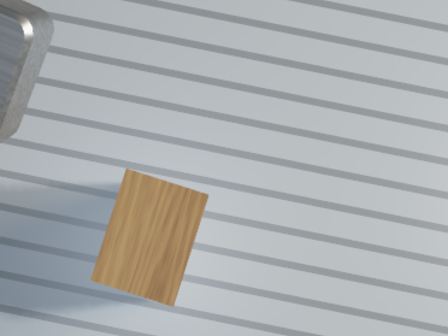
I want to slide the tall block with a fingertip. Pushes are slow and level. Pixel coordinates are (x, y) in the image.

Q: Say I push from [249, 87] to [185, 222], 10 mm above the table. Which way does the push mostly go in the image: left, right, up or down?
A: down

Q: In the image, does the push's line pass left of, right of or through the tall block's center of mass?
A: Right of it

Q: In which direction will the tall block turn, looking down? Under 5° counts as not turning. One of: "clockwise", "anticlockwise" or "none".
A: clockwise
